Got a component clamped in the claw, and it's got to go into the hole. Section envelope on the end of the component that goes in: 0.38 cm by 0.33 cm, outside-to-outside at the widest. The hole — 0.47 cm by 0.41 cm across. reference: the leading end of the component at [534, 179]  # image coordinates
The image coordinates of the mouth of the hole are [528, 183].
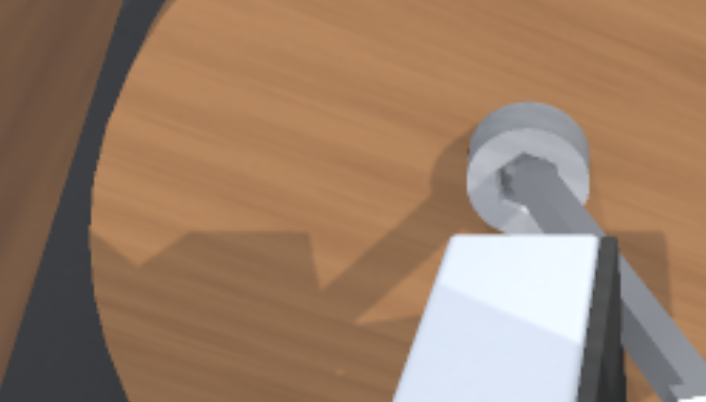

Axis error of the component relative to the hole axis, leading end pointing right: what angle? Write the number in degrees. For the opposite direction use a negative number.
-14
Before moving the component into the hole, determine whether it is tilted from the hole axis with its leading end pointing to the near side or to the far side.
far side
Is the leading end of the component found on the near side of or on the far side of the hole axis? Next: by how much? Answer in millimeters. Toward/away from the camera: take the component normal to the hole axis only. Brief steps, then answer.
Leading end at [534, 179], hole at [528, 183]
Gap along the axis ≈ 1.6 mm
Pushed straight in, it lands at [534, 169]
Its miss has a component of 14.3 px to the near side
Scale that way ≈ 11.75 px/mm
Offset = 14.3 / 11.75 = 1.2 mm
Final answer: near side, 1.2 mm
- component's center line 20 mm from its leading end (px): [606, 277]
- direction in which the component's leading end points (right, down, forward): [-0.35, -0.36, 0.86]
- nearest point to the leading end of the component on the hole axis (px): [528, 194]
